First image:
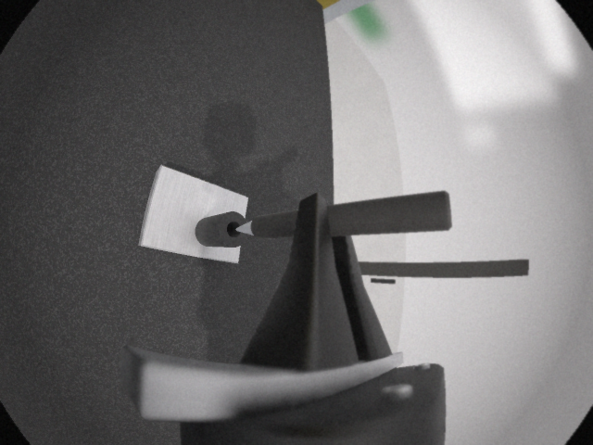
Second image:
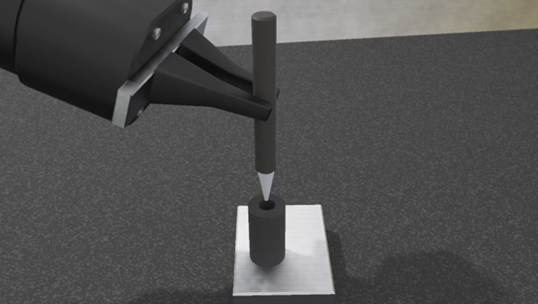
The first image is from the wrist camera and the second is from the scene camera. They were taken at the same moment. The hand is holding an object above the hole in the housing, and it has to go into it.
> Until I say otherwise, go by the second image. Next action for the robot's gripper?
It's lined up and straight, so guide it straight in.
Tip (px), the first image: [237, 229]
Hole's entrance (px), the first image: [233, 229]
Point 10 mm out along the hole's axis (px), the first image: [243, 228]
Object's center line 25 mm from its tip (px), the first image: [266, 226]
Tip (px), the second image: [266, 199]
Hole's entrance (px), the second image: [266, 204]
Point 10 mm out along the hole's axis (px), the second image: [266, 189]
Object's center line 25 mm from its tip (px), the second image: [265, 159]
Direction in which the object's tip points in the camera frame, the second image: [0.01, 0.84, 0.55]
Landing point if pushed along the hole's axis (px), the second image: [266, 204]
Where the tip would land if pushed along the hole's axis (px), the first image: [234, 229]
